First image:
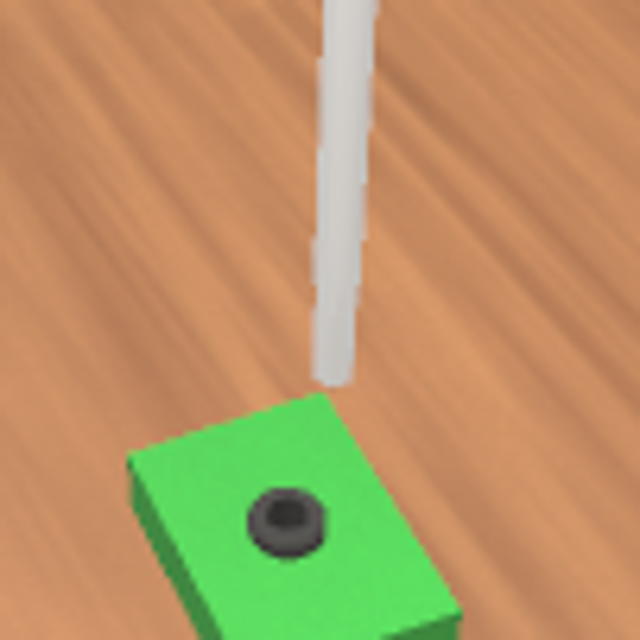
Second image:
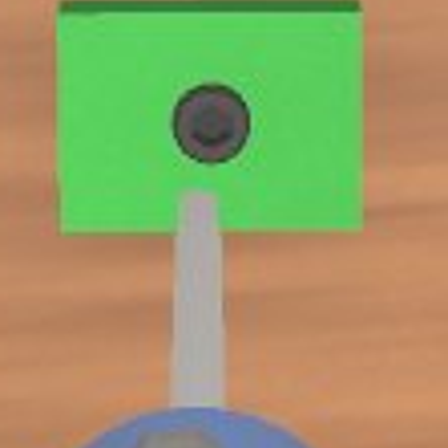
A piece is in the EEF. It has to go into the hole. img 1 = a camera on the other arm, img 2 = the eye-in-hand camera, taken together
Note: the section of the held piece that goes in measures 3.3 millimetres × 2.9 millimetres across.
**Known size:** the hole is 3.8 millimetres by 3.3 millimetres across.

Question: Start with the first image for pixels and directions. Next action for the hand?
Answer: Shift the piece 3 mm left. Then push it straight in.
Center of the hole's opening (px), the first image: [287, 514]
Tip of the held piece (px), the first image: [332, 373]
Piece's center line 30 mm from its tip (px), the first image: [346, 69]
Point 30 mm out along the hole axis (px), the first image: [294, 252]
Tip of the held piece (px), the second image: [198, 208]
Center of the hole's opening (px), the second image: [211, 126]
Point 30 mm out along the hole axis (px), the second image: [212, 208]
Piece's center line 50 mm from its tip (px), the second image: [197, 386]
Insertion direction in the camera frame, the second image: [0.00, -0.21, 0.98]
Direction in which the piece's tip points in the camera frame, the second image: [0.00, -0.21, 0.98]
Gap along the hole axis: 17 mm
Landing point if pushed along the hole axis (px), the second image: [198, 162]
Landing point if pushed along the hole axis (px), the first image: [326, 513]
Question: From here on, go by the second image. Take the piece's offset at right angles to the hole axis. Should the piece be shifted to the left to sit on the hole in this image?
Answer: No
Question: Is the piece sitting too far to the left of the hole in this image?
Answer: Yes
